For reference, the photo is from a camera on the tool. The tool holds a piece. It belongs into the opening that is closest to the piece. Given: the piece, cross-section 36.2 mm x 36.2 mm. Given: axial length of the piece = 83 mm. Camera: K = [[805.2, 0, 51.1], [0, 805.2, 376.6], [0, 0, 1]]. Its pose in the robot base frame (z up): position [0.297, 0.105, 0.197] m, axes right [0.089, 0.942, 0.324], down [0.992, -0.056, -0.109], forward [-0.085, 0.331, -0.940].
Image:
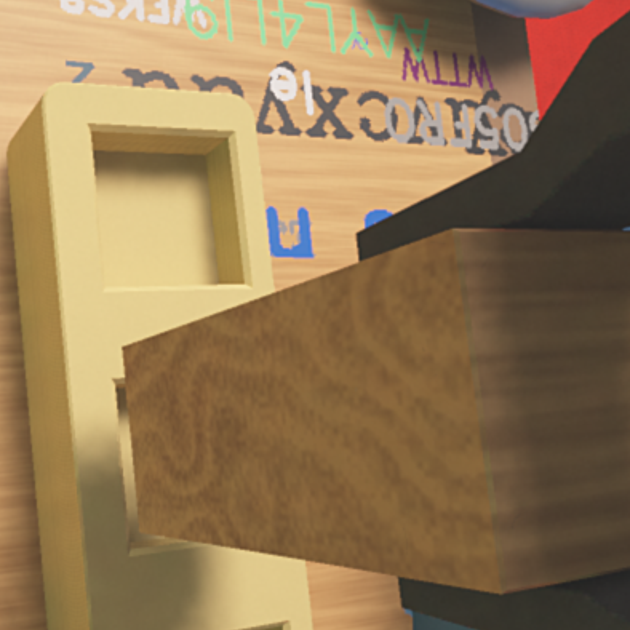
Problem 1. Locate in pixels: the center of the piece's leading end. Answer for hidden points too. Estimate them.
(211, 431)
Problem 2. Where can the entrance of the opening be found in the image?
(198, 458)
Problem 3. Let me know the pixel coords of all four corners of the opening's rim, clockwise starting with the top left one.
(117, 383), (257, 374), (275, 530), (133, 550)
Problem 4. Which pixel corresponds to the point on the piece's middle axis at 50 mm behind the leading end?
(387, 415)
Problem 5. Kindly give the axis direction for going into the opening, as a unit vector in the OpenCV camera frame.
[-0.32, 0.11, 0.94]
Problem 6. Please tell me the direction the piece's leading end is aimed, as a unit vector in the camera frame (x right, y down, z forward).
[-0.32, 0.11, 0.94]
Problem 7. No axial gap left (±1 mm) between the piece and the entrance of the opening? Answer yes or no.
No
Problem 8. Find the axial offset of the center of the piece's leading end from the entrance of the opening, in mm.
22.5 mm
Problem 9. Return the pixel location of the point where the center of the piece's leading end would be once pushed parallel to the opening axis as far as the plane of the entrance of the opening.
(160, 436)
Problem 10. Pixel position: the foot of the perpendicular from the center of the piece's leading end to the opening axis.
(252, 457)
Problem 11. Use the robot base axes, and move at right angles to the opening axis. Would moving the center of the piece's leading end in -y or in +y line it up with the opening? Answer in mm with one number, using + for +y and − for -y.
8.9
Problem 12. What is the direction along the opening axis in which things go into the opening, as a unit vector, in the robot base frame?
[0.00, 0.00, -1.00]
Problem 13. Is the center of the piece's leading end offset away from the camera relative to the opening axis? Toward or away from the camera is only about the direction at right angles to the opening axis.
No
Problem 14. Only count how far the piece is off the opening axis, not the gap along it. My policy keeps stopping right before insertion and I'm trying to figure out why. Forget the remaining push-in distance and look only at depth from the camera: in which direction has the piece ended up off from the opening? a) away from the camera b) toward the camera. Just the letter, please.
b
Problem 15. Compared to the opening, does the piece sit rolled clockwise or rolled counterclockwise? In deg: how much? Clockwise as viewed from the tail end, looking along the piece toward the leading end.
0.0 deg
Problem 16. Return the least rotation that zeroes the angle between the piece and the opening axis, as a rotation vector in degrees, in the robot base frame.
[0, 0, 0]
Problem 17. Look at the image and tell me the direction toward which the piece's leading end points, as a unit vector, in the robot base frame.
[0.00, 0.00, -1.00]
